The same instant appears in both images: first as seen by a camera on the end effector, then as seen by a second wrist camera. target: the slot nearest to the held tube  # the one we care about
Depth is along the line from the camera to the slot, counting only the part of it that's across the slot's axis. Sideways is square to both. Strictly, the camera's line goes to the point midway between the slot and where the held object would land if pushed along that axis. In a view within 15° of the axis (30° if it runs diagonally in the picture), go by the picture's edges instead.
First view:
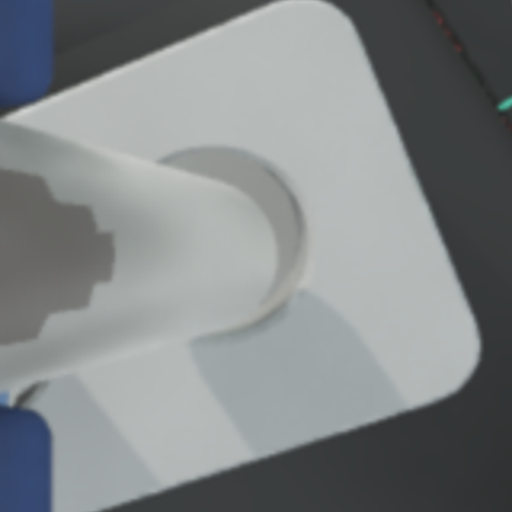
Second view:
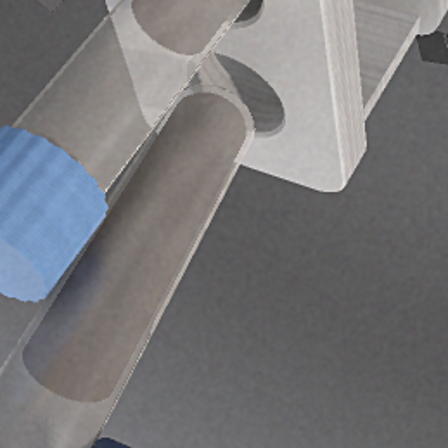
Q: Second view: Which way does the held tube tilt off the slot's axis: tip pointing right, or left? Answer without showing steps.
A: left
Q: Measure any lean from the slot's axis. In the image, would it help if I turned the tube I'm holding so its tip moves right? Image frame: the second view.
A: Yes
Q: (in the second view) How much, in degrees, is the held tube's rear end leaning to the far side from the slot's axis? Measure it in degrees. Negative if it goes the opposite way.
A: -15.2
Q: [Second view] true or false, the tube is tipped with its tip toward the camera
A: false
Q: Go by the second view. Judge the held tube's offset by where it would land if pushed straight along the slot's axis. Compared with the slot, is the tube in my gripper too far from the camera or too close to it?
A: It's too close to the camera.
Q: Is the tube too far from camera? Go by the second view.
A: No
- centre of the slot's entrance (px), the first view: (210, 246)
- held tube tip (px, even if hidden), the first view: (197, 256)
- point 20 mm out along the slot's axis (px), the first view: (229, 275)
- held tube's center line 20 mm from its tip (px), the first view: (139, 256)
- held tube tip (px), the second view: (214, 116)
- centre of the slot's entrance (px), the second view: (232, 96)
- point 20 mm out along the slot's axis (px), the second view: (161, 197)
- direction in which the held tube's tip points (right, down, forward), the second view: [0.21, -0.61, 0.76]
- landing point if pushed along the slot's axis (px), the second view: (232, 90)
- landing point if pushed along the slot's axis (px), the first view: (194, 249)
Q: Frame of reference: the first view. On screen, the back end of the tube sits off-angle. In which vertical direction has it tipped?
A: Up
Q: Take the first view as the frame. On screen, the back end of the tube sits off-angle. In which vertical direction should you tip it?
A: Down
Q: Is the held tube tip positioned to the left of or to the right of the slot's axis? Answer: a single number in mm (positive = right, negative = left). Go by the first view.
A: -1.3
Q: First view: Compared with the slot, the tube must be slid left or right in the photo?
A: Right
